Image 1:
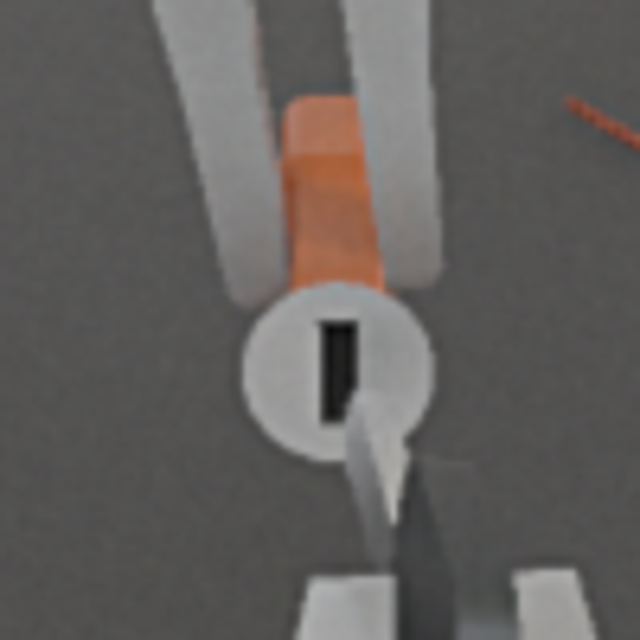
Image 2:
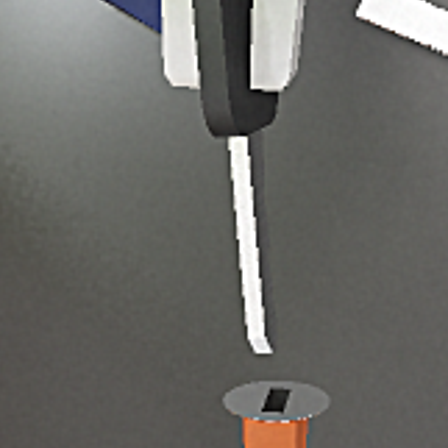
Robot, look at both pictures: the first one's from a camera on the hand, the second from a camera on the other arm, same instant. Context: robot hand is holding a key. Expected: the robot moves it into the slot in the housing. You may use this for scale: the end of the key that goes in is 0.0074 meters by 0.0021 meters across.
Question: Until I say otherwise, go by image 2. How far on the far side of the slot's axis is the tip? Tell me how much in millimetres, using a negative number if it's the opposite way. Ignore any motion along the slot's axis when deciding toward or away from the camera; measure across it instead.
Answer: 1.9

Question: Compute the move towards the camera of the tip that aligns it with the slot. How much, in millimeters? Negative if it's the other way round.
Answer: 1.9

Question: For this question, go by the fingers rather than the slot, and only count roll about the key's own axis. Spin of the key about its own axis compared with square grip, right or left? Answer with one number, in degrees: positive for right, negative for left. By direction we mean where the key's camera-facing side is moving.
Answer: -8

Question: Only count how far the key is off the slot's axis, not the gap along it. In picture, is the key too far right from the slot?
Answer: No

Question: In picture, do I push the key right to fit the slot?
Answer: Yes

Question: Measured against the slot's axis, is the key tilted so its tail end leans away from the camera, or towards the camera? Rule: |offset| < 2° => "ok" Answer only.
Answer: ok

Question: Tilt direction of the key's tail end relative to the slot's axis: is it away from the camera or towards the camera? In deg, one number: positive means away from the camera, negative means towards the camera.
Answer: 1
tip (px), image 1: (361, 426)
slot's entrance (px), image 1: (338, 373)
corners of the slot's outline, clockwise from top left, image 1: (318, 319), (357, 319), (357, 425), (319, 426)
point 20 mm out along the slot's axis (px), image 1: (339, 487)
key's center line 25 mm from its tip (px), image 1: (407, 589)
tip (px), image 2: (266, 351)
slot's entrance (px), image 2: (276, 400)
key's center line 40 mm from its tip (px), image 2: (237, 27)
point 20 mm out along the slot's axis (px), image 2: (277, 244)
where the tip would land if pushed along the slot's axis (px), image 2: (266, 394)
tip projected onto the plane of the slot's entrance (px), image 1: (360, 395)

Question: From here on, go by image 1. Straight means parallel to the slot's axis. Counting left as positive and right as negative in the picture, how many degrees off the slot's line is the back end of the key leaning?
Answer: -5°

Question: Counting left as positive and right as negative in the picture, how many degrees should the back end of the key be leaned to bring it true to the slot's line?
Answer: 5°
